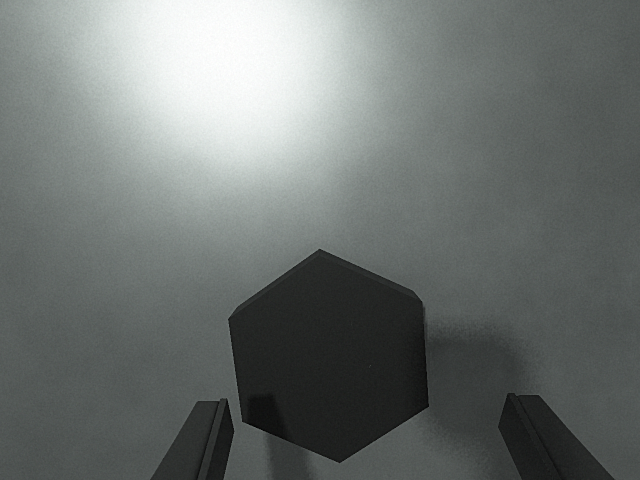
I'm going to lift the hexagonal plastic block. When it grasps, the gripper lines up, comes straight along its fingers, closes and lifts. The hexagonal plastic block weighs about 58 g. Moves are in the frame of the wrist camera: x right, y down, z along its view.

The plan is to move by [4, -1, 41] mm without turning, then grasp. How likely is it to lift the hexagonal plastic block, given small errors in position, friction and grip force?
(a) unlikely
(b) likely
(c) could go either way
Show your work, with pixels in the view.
Open fingertips: [265, 364] and [462, 360]
Their height above the table: 2 mm
Way in: a finger hits the hexagonal plastic block at [259, 410].
Answer: a

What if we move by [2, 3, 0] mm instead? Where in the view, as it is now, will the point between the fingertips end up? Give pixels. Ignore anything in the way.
[370, 420]
